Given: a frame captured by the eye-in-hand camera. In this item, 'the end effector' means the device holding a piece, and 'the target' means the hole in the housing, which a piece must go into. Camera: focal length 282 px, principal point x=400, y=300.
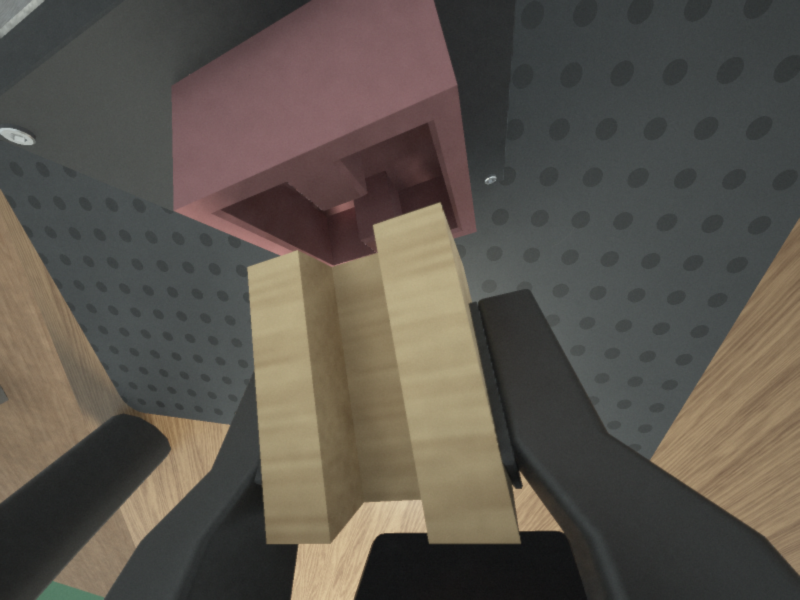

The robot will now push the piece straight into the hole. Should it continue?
Yes. It's lined up and straight, so slide it straight in.
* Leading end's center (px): x=376, y=266
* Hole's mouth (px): x=363, y=223
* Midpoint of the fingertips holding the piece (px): x=395, y=349
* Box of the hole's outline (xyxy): [237, 135, 457, 267]
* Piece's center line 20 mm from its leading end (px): x=390, y=350
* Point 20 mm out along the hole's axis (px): x=377, y=303
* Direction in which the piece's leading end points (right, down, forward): [-0.18, -0.96, 0.21]
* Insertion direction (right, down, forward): [-0.18, -0.96, 0.21]
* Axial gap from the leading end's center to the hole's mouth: 11.1 mm
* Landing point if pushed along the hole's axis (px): x=368, y=224
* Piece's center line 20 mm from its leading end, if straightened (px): x=390, y=350
